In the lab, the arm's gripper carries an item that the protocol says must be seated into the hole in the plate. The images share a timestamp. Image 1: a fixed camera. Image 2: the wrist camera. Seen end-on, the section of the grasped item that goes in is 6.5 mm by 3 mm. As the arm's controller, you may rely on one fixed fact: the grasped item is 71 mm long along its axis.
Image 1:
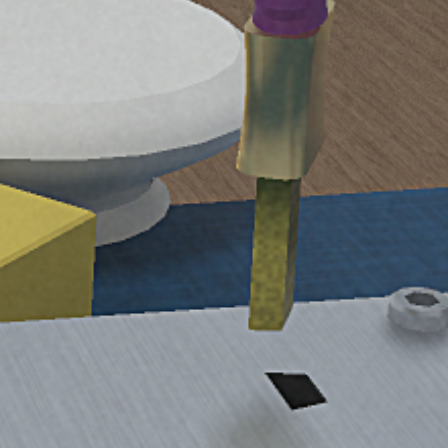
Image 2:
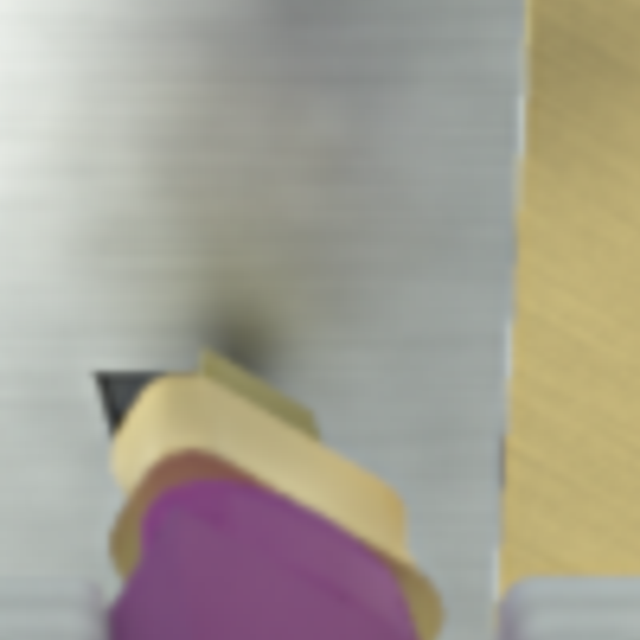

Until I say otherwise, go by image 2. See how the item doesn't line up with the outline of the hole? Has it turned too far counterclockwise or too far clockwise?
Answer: clockwise

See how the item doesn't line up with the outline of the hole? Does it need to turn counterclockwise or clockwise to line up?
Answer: counterclockwise

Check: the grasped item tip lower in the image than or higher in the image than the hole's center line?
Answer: higher

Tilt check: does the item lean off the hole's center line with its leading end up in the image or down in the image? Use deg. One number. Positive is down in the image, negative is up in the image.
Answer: +1
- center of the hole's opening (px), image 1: (297, 389)
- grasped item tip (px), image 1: (271, 318)
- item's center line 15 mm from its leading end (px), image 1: (280, 168)
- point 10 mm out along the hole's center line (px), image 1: (306, 290)
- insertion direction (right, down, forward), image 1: [-0.05, 0.95, 0.32]
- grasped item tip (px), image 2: (242, 402)
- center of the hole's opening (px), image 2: (164, 406)
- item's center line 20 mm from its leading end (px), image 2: (264, 513)
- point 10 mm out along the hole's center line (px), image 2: (167, 459)
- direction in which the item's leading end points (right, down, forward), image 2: [0.00, -0.33, 0.94]
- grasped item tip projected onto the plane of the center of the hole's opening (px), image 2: (237, 376)
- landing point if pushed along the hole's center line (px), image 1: (266, 371)
